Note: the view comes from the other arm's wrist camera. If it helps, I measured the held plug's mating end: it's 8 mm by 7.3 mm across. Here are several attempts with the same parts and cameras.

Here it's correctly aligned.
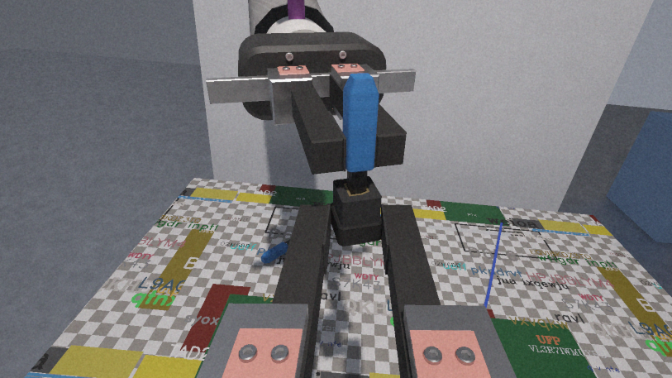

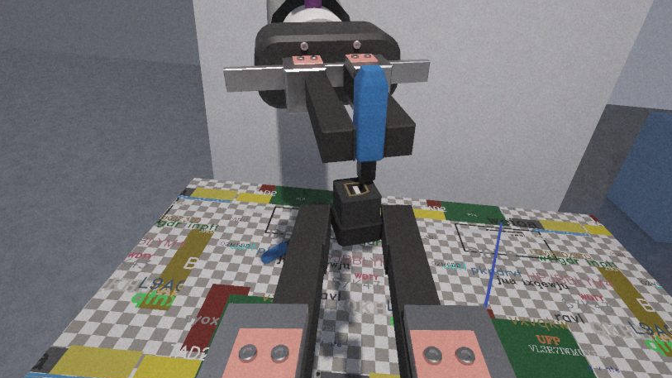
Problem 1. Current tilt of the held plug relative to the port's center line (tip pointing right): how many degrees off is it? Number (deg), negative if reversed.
0.2
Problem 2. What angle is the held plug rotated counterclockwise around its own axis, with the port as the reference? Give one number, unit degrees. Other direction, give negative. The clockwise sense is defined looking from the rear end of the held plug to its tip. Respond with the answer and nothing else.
-2.9
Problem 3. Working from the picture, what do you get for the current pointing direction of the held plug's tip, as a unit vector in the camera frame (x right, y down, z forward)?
[-0.02, 0.85, 0.53]

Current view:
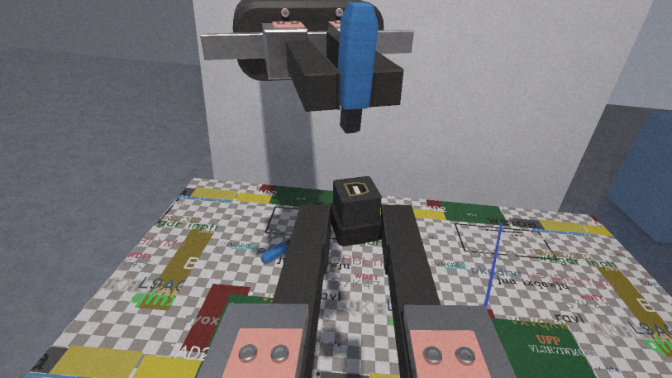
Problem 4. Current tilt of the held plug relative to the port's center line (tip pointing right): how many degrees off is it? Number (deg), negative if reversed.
-3.0
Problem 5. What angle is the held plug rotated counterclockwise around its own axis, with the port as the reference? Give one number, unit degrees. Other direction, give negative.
4.6
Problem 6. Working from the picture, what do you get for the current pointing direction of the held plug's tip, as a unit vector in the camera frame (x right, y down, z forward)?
[-0.07, 0.83, 0.55]
